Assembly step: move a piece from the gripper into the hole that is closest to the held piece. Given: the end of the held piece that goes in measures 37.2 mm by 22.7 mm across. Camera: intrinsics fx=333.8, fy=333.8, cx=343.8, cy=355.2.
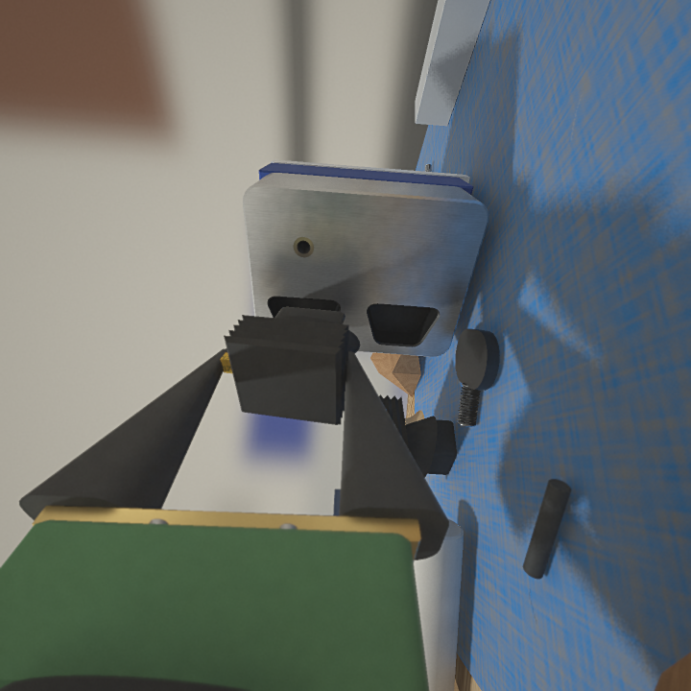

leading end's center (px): [314, 325]
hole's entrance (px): [304, 319]
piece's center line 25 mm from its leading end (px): [302, 349]
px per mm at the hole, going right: 1.7
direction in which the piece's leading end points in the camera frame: [0.17, -0.57, 0.80]
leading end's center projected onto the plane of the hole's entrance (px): [315, 320]
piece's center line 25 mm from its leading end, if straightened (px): [308, 350]
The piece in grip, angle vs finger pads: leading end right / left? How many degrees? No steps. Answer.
8 deg right
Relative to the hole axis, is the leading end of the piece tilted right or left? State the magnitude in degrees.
8 deg right
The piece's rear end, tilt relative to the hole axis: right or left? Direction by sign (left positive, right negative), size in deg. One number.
8
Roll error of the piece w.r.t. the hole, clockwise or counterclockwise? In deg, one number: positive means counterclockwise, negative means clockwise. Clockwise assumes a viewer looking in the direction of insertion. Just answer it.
3
